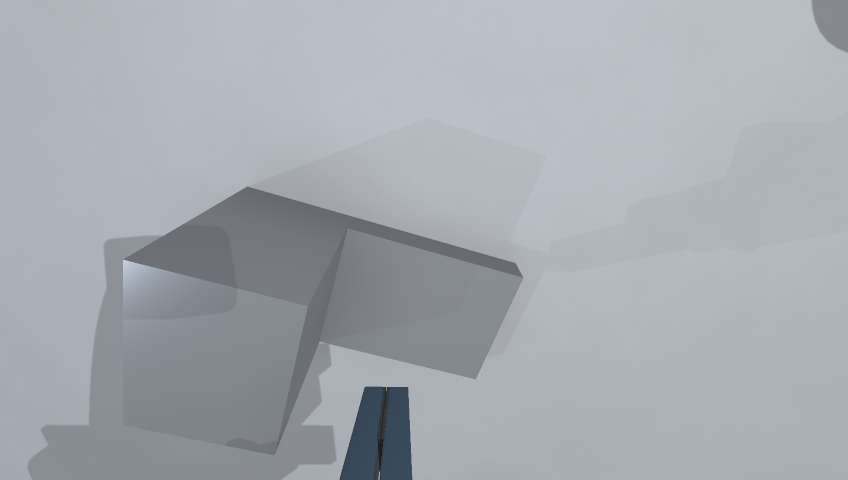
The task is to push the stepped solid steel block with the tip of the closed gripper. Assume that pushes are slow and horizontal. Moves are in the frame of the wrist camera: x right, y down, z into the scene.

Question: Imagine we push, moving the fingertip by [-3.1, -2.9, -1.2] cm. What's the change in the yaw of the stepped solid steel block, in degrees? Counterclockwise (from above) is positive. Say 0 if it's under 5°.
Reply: 17

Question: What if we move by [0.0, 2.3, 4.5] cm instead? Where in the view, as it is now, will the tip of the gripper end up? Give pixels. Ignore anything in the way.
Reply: [397, 410]

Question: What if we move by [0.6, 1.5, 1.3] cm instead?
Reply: [408, 431]

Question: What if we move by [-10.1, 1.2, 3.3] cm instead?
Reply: [141, 395]
